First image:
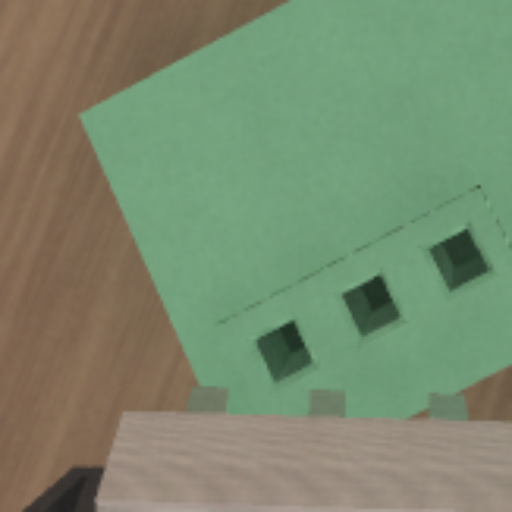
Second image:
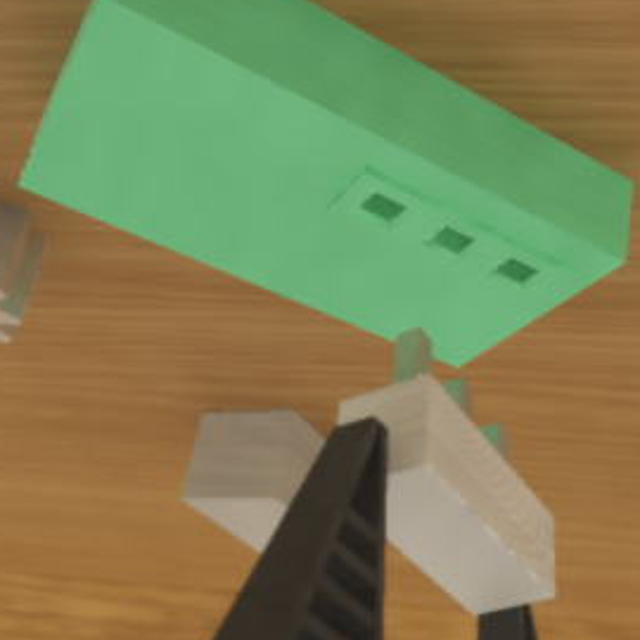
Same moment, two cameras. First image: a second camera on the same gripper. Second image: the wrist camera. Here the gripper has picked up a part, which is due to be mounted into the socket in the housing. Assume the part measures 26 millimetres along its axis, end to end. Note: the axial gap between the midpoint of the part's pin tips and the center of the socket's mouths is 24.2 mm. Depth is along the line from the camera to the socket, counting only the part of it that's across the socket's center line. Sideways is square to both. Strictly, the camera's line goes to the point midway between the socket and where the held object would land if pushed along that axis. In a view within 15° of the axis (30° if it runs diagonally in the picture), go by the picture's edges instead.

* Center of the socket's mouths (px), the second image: (451, 243)
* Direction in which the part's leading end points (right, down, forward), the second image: [0.00, -0.82, 0.57]
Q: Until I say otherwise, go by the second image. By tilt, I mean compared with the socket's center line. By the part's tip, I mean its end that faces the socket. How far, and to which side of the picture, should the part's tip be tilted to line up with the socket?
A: 6° to the right
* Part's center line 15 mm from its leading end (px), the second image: (454, 474)
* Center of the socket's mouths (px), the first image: (370, 307)
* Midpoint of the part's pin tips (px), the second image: (456, 387)
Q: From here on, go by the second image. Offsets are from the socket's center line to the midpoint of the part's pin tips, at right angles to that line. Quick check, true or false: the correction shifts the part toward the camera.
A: False
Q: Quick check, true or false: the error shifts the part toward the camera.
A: True
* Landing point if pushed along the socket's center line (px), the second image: (478, 245)
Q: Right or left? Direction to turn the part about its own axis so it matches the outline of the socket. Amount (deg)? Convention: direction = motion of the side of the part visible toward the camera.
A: 30° left
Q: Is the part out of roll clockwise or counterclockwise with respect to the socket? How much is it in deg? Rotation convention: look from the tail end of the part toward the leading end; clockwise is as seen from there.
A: 30° clockwise
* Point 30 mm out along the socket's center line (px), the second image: (422, 421)
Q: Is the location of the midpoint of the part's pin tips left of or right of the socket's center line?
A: Right
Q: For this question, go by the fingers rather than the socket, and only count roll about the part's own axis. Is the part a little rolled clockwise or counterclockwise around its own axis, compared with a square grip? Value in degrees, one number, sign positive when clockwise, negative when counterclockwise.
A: -1
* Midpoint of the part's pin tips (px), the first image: (327, 407)
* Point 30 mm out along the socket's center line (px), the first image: (337, 387)
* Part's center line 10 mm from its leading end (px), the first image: (325, 466)
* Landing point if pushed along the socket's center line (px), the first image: (355, 340)
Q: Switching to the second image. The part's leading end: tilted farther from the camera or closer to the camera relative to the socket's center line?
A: Farther
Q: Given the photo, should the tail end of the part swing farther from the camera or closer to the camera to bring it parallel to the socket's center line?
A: Farther
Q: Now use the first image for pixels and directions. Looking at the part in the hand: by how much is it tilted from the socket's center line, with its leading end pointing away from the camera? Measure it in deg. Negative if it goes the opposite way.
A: -8
